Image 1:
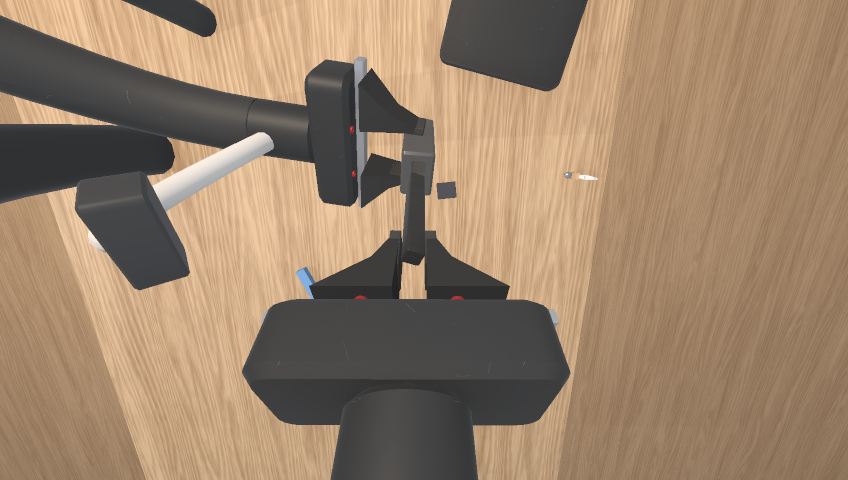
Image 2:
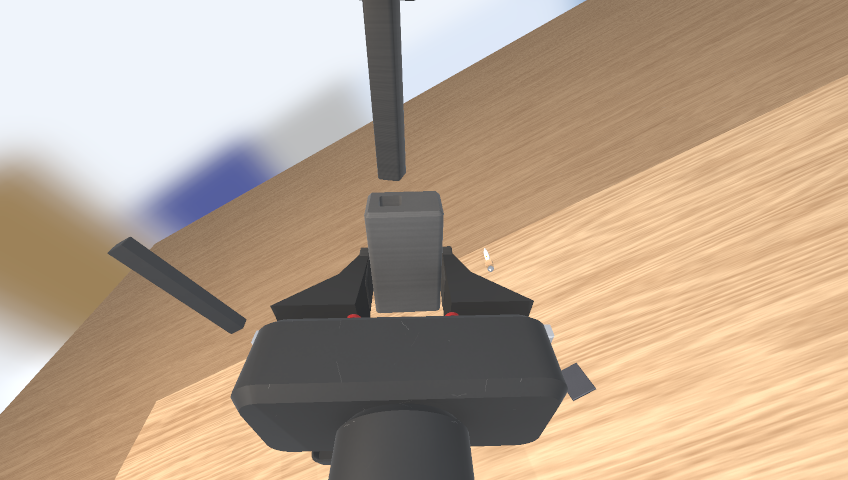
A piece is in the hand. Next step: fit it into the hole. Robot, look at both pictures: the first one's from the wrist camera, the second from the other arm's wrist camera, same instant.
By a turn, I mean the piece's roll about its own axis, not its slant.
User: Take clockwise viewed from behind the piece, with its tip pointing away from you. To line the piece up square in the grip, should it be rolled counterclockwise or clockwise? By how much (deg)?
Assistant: 22° counterclockwise

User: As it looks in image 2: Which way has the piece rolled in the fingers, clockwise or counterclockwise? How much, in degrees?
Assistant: 22° clockwise

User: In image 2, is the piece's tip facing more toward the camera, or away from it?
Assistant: Away

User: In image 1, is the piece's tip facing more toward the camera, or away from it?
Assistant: Away

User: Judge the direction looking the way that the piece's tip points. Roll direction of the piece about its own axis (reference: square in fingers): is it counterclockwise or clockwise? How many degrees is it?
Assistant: 22° clockwise
